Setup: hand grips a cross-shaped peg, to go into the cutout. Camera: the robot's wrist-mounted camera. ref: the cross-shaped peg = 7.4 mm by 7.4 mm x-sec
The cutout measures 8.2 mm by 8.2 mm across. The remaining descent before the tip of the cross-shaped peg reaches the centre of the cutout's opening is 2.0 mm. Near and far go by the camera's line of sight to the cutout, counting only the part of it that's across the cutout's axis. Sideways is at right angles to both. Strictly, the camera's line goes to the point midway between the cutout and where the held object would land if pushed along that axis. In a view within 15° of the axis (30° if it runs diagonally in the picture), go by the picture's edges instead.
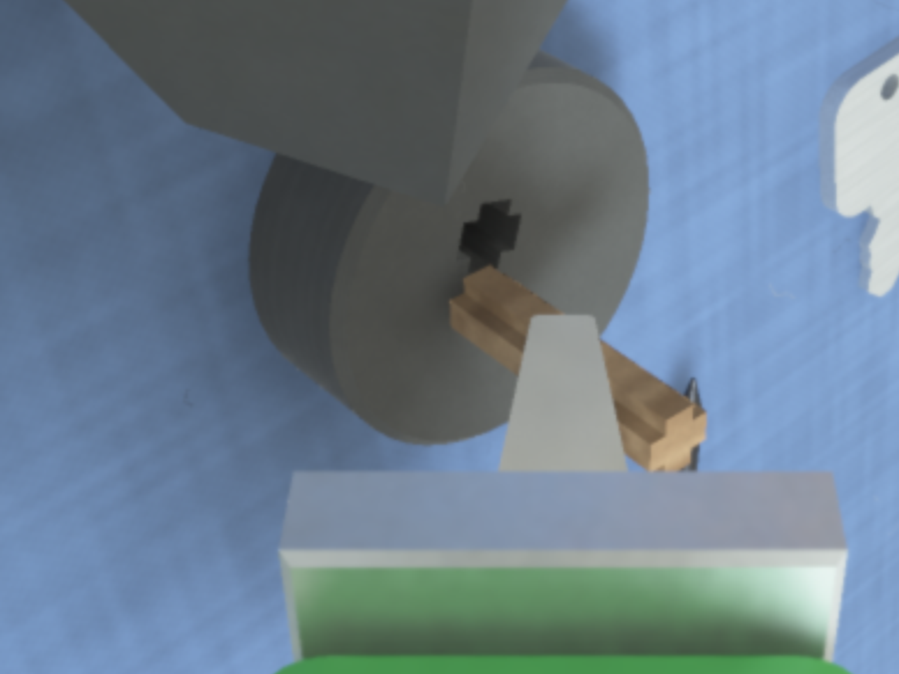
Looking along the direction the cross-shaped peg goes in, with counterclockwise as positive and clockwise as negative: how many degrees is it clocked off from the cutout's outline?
16.2°
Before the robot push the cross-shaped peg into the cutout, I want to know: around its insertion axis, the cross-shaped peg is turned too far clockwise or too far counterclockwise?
Too far counterclockwise
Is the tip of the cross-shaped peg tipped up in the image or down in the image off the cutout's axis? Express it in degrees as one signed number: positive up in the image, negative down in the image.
0.9
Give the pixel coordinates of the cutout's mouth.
(489, 236)
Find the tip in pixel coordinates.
(478, 300)
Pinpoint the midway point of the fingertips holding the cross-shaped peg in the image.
(563, 361)
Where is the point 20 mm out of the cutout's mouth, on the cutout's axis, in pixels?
(618, 318)
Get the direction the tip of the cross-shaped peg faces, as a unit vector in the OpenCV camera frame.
[-0.66, -0.45, 0.60]
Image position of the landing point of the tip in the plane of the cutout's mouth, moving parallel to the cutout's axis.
(466, 292)
